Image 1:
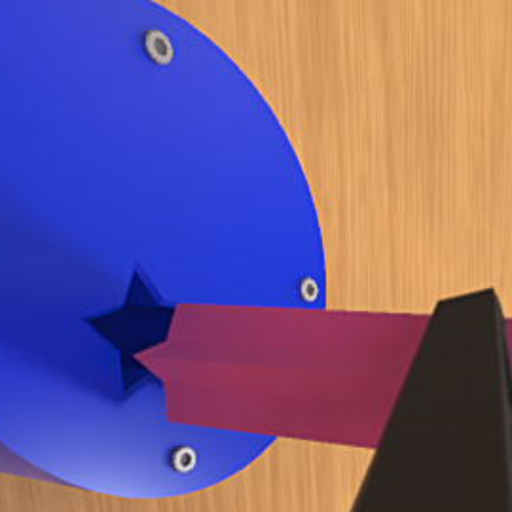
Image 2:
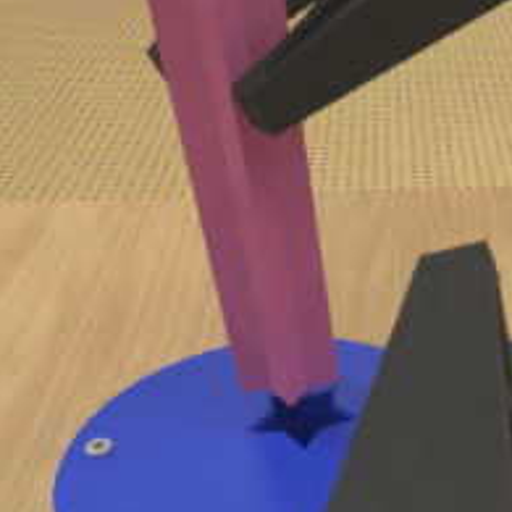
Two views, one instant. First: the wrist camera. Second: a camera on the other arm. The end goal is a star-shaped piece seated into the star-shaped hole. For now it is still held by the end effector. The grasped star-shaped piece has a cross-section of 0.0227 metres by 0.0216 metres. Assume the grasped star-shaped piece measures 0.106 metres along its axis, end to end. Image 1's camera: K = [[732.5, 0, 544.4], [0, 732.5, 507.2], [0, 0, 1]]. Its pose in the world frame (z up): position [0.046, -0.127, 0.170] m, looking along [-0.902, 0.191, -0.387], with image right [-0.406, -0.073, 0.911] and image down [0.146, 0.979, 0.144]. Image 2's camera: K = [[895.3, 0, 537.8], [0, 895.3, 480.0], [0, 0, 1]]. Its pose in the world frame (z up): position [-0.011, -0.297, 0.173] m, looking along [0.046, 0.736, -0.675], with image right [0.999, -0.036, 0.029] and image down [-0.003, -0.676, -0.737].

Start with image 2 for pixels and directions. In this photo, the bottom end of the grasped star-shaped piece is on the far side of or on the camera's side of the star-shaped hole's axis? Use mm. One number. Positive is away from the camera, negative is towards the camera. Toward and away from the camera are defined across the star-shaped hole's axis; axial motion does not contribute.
5.8
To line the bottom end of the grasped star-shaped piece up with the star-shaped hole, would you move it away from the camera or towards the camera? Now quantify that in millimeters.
Towards, 5.8 mm
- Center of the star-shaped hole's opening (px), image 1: [150, 335]
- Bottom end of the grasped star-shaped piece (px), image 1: [187, 365]
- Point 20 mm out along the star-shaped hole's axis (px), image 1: [226, 341]
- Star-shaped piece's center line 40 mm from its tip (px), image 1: [350, 380]
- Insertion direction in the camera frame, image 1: [-0.91, -0.14, 0.39]
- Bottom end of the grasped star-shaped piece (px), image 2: [290, 377]
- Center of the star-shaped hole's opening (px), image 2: [302, 413]
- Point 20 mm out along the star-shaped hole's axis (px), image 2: [289, 342]
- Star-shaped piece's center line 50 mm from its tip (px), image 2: [251, 174]
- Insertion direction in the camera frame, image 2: [-0.03, 0.74, 0.68]
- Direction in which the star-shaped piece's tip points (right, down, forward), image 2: [-0.03, 0.73, 0.68]
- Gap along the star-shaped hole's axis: 6.6 mm
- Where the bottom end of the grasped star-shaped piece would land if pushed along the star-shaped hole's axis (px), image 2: [294, 399]
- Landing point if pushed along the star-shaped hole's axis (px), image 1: [163, 363]
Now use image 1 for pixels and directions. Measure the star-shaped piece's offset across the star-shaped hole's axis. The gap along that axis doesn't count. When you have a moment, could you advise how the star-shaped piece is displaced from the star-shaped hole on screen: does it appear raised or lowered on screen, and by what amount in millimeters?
Lowered, 5.2 mm
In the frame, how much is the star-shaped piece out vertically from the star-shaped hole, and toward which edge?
5.2 mm, toward the bottom edge
